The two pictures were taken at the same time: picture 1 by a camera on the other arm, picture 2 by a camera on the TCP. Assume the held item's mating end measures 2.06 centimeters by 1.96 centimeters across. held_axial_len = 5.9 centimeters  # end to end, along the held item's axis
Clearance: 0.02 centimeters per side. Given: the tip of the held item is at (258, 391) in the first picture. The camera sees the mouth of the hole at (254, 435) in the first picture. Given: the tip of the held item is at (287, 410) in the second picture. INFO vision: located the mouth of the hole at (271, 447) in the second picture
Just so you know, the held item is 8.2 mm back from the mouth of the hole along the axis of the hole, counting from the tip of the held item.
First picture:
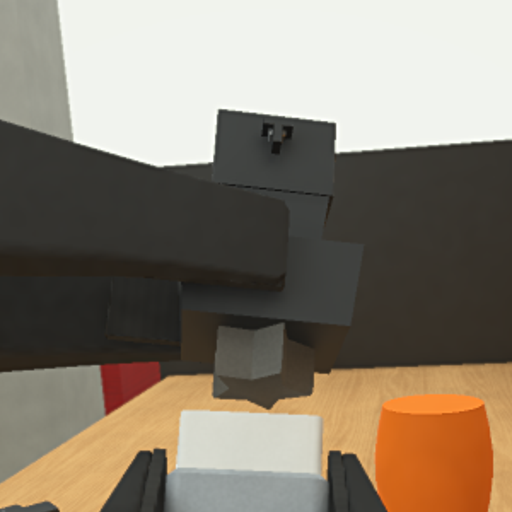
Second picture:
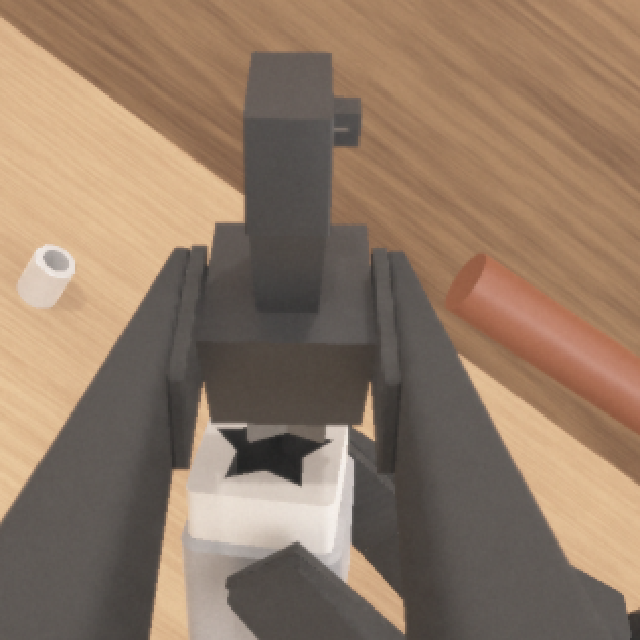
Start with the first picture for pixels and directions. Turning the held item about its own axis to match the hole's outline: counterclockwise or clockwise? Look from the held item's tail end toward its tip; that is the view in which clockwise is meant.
Clockwise
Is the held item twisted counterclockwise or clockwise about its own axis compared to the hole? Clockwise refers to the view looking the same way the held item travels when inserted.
Counterclockwise
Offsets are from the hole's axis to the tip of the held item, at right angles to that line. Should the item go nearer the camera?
No
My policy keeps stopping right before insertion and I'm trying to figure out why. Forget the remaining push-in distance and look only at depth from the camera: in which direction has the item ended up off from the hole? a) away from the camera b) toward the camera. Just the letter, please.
b
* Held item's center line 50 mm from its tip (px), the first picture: (272, 170)
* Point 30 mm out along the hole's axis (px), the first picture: (263, 297)
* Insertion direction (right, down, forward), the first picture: [-0.05, 0.96, -0.29]
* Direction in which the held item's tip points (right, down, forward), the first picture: [-0.05, 0.96, -0.28]
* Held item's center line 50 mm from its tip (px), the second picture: (289, 141)
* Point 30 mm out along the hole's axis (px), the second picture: (270, 303)
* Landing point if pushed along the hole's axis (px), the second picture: (287, 447)
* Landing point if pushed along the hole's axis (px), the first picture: (255, 431)
